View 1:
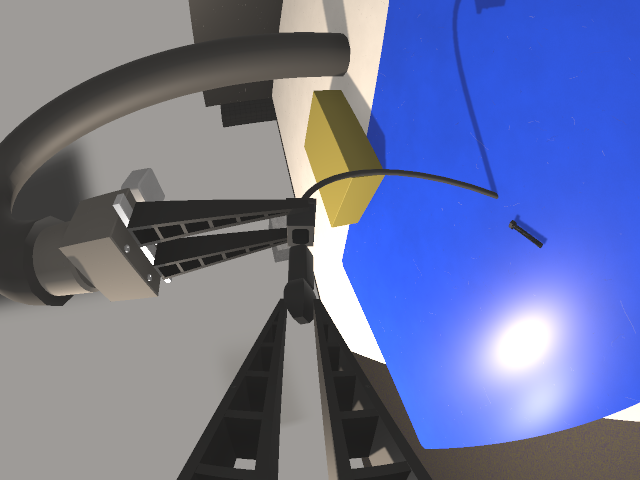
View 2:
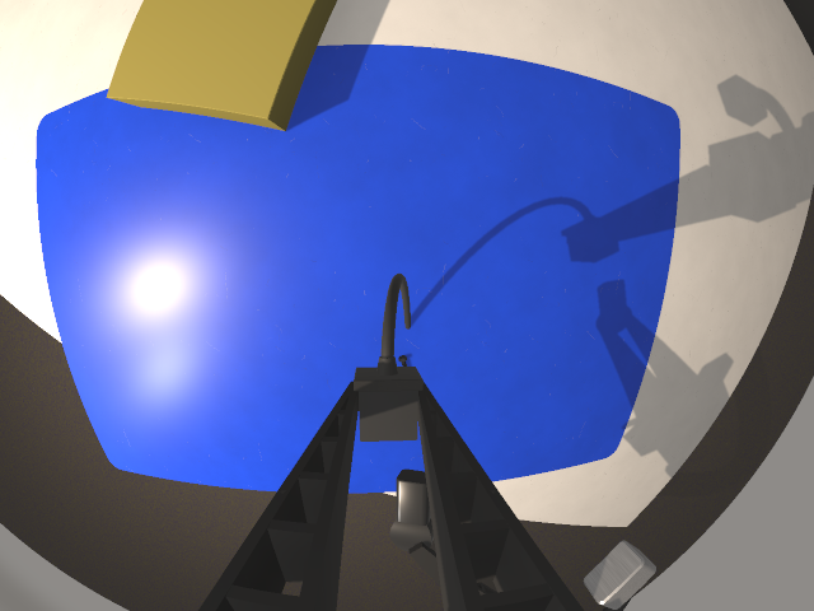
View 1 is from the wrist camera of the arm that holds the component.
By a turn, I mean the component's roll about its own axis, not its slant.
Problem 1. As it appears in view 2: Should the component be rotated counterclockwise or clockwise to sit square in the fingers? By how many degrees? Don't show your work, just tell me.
counterclockwise, 23°
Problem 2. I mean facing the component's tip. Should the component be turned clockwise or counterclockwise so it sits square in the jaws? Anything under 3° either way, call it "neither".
counterclockwise
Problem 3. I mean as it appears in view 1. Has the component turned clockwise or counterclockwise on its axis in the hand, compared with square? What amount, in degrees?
counterclockwise, 23°
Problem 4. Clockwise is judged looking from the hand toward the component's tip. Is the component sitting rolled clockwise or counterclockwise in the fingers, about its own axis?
counterclockwise
